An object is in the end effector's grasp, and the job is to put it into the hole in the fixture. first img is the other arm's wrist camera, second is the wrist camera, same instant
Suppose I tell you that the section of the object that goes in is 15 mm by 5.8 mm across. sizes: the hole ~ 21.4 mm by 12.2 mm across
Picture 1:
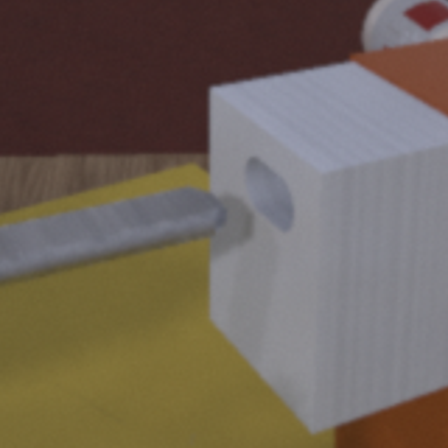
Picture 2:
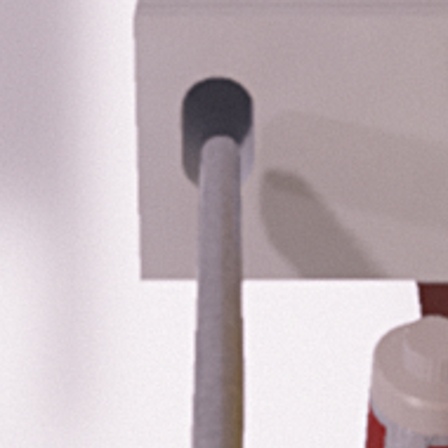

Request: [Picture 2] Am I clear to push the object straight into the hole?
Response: No. Roll the object 3° counterclockwise, as seen from its rear end. Then slide it straight in.
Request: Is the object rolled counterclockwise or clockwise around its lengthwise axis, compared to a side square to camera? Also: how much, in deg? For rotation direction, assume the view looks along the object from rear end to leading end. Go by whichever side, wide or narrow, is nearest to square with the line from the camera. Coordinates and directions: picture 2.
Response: clockwise, 3°
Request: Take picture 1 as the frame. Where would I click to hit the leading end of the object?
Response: [217, 206]
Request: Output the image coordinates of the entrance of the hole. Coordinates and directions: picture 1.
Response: [268, 193]
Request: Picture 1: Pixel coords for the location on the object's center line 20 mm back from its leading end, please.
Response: [125, 227]
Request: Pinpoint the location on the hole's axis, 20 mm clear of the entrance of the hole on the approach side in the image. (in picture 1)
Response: [181, 214]
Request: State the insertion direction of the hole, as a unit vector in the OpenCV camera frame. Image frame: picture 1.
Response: [0.86, -0.14, 0.49]
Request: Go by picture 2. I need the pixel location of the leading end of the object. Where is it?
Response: [219, 168]
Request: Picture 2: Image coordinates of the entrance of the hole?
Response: [217, 135]
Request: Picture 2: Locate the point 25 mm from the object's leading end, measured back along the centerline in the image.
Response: [218, 252]
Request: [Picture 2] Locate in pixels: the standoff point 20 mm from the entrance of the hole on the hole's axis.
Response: [217, 192]
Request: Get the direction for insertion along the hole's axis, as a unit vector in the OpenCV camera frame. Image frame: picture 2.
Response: [0.00, -0.36, 0.93]
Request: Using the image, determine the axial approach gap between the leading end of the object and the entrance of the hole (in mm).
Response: 11.8 mm
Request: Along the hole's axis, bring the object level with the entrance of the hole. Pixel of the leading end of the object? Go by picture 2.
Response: [219, 135]
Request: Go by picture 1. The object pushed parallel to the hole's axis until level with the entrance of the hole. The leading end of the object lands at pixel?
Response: [268, 194]
